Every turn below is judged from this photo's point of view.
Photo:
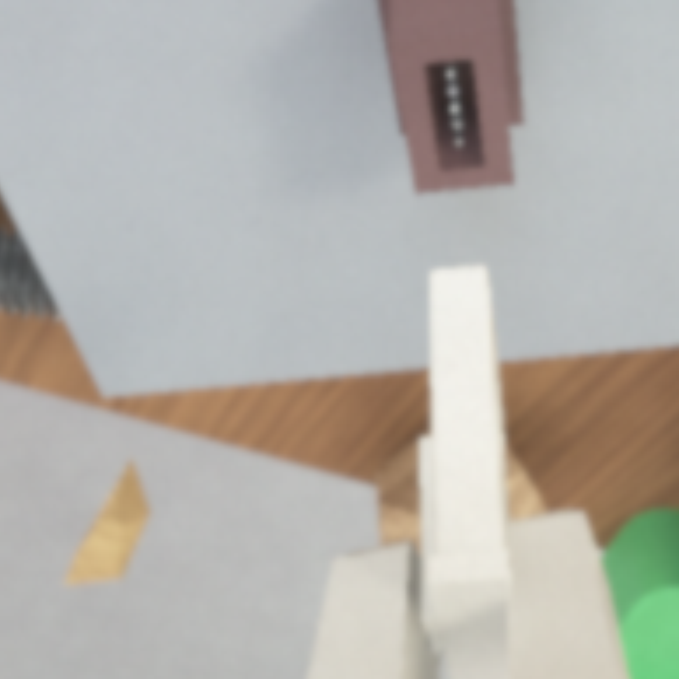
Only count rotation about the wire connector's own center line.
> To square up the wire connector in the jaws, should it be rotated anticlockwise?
yes
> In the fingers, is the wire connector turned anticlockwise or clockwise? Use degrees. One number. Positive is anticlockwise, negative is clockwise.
-11
